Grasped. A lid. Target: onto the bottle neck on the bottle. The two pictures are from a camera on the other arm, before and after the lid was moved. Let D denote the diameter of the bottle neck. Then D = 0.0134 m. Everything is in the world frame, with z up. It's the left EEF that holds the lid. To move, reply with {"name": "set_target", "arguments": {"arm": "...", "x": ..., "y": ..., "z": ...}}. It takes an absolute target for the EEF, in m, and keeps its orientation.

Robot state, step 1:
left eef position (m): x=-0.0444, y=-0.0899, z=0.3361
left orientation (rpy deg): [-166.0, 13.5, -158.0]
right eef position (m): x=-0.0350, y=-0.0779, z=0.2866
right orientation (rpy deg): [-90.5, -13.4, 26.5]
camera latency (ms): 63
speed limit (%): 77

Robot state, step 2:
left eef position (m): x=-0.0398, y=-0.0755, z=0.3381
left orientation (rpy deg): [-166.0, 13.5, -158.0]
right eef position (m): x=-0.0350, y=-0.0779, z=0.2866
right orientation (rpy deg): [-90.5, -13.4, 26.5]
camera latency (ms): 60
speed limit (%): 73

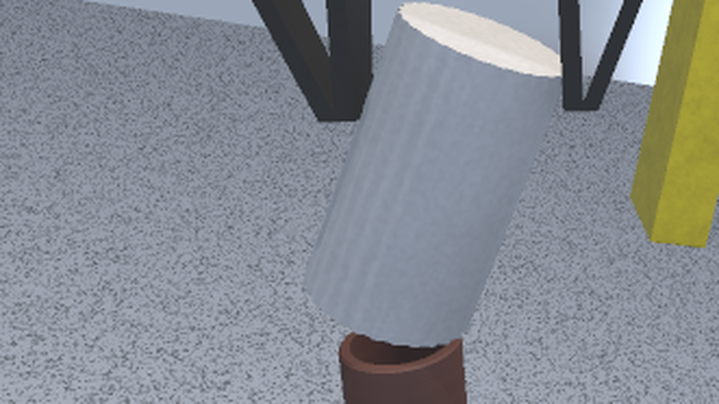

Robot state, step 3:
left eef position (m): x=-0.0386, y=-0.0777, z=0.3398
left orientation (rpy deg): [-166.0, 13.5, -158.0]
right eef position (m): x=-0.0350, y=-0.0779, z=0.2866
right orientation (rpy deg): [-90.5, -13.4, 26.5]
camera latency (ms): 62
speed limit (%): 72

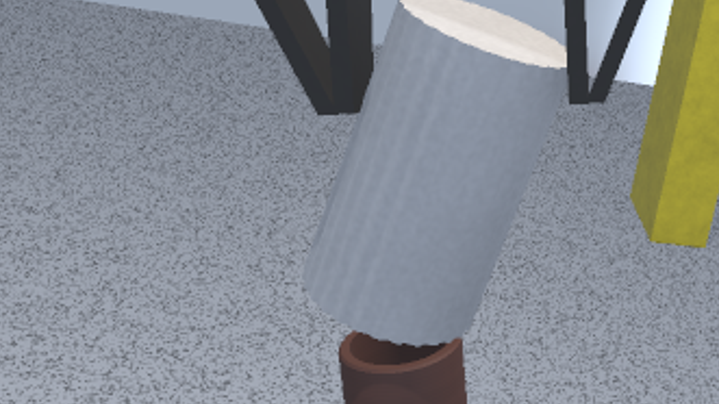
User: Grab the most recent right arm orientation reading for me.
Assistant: [-90.5, -13.4, 26.5]
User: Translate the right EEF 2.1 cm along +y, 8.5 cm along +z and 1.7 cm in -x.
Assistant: {"name": "set_target", "arguments": {"arm": "right", "x": -0.0520, "y": -0.0569, "z": 0.3716}}
